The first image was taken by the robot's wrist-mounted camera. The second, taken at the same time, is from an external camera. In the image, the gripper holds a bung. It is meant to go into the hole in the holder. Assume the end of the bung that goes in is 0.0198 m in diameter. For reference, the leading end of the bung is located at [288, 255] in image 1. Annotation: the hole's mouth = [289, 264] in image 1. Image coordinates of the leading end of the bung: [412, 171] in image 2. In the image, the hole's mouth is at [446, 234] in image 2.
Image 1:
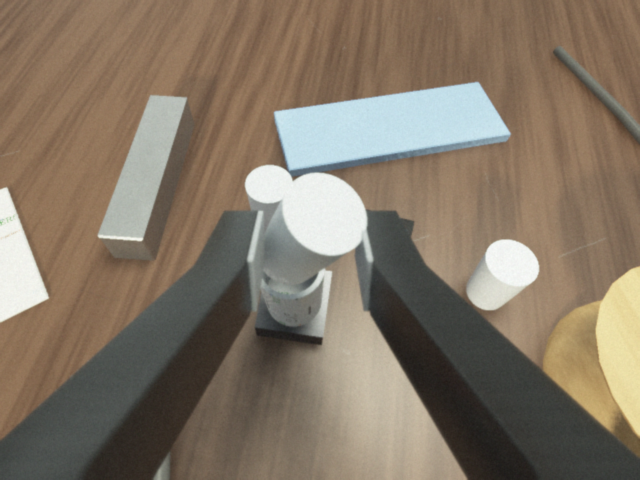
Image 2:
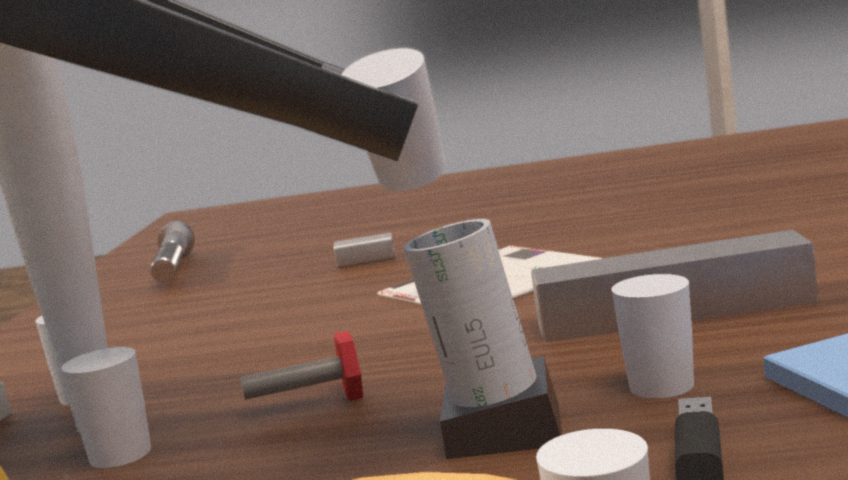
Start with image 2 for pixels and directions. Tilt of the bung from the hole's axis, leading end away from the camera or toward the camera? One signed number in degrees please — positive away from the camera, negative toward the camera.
20
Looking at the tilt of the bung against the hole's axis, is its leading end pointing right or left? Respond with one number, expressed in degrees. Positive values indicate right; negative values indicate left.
-1
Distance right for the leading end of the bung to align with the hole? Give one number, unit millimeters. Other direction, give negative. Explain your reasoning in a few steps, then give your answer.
Leading end at [412, 171], hole at [446, 234]
Gap along the axis ≈ 18.5 mm
Pushed straight in, it lands at [433, 239]
Its miss has a component of 14.1 px left
Scale that way ≈ 3.84 px/mm
Offset = 14.1 / 3.84 = 3.7 mm
Answer: 3.7
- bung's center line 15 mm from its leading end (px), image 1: [305, 236]
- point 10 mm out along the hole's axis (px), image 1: [288, 254]
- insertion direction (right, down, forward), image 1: [0.00, 0.39, 0.92]
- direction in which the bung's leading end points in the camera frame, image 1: [-0.34, 0.38, 0.86]
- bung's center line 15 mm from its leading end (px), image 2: [397, 121]
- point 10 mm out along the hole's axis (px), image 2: [435, 198]
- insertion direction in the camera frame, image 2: [0.29, 0.93, 0.20]
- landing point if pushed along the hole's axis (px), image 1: [290, 275]
